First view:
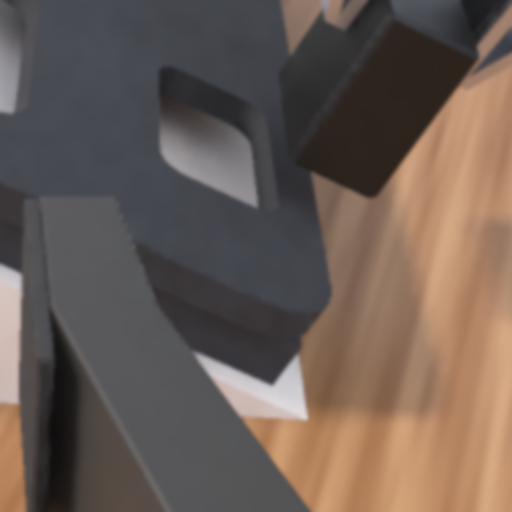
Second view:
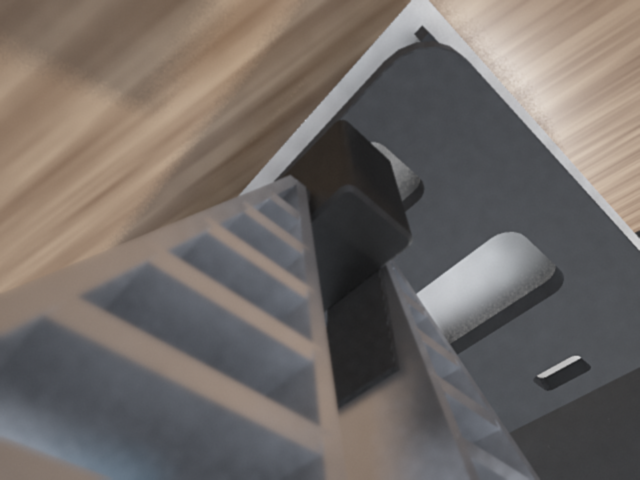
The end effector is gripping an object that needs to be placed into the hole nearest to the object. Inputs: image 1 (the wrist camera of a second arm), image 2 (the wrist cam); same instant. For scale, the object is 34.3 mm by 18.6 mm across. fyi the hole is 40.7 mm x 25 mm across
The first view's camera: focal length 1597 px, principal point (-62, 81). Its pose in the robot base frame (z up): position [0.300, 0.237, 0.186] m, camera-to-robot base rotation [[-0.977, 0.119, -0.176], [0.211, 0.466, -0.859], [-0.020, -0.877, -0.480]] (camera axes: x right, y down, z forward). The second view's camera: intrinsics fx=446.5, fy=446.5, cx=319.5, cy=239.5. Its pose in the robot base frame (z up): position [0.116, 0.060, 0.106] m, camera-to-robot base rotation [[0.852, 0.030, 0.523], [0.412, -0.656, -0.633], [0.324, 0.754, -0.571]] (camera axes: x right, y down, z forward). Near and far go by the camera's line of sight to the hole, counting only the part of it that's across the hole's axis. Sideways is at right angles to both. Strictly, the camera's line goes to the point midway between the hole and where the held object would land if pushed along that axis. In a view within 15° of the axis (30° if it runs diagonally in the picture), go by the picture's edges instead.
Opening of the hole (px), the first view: (216, 134)
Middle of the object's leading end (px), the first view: (323, 135)
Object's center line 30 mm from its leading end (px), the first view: (411, 10)
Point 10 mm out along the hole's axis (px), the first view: (242, 95)
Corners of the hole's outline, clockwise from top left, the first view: (158, 59), (265, 109), (280, 218), (160, 163)
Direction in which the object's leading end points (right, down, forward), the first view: [-0.42, 0.77, 0.48]
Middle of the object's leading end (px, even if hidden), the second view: (321, 185)
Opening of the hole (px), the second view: (352, 209)
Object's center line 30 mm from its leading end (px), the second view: (320, 255)
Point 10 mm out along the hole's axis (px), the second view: (354, 228)
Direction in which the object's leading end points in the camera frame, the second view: [0.01, -0.57, 0.82]
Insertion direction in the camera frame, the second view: [0.01, -0.57, 0.82]
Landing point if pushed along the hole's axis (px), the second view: (321, 166)
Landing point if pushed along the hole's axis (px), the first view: (291, 181)
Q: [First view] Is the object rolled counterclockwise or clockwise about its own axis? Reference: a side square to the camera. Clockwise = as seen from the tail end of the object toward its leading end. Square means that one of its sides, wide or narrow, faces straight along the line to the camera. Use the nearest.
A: Counterclockwise
